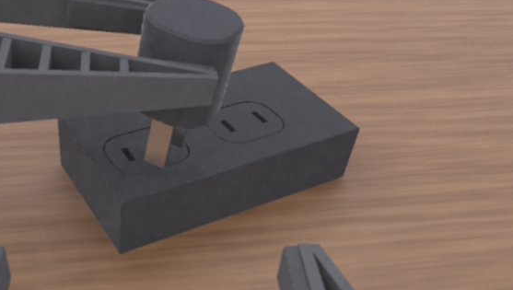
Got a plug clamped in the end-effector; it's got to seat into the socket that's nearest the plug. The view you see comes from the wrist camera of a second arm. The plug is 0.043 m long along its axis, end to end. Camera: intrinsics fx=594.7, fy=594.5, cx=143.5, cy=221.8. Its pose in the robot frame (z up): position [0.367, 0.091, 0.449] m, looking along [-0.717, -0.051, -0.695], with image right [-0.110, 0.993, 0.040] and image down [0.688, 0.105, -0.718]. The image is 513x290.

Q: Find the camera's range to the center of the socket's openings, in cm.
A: 18.8 cm

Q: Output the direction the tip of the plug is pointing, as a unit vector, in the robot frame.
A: [0.02, -0.12, -0.99]

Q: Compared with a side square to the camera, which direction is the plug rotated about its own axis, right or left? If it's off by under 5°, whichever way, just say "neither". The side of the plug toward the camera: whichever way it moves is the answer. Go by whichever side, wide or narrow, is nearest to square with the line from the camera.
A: left

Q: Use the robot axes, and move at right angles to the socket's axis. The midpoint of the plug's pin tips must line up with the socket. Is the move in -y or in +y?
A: -y

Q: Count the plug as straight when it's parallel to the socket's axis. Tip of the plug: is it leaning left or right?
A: Left.

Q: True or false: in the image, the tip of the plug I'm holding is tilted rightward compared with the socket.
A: False

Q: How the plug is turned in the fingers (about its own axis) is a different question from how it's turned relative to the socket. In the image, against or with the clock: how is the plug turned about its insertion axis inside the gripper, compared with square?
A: with the clock

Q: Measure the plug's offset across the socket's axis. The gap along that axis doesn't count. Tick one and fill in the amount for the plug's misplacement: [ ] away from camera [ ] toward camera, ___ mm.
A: Toward camera, 8.2 mm

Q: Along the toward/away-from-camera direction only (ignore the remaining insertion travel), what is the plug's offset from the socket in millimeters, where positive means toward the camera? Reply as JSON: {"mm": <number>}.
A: {"mm": 8.2}

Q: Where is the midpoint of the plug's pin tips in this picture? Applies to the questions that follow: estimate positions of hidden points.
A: (163, 153)

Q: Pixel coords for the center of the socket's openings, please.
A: (146, 149)

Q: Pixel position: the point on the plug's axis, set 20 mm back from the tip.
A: (177, 96)

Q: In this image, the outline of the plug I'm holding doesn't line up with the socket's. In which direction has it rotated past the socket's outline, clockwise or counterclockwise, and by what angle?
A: Counterclockwise, 36°.

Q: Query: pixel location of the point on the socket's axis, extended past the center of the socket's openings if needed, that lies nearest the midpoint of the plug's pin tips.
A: (147, 136)

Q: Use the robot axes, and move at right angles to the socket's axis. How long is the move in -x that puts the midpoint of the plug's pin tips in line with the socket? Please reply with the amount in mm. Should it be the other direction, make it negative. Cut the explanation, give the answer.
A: 7.9

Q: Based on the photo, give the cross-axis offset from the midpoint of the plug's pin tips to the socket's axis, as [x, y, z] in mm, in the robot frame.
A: [-7.9, -5.8, 0.0]

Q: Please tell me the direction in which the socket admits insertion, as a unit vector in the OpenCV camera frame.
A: [-0.04, 0.72, 0.70]

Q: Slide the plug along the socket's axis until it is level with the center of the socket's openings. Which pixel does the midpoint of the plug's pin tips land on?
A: (162, 166)

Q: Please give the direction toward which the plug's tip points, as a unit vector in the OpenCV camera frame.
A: [-0.16, 0.72, 0.68]

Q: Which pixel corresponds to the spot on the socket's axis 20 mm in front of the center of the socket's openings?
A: (149, 93)
